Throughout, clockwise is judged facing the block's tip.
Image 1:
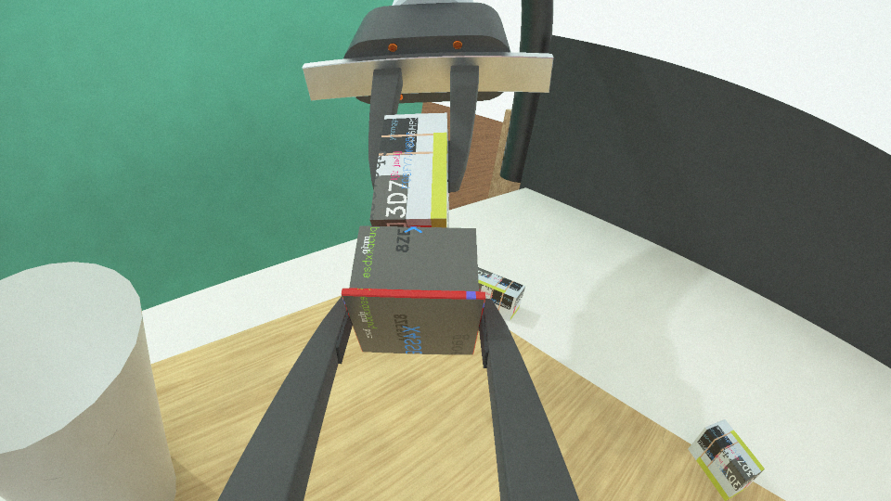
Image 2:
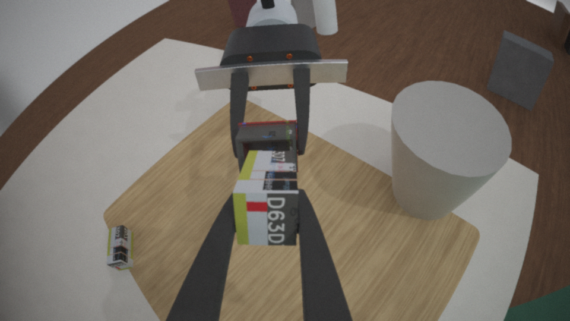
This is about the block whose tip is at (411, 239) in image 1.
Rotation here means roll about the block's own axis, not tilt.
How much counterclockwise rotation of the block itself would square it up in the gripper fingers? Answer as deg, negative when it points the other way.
0.0
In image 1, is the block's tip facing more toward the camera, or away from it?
Toward
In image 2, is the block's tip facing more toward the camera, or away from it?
Away
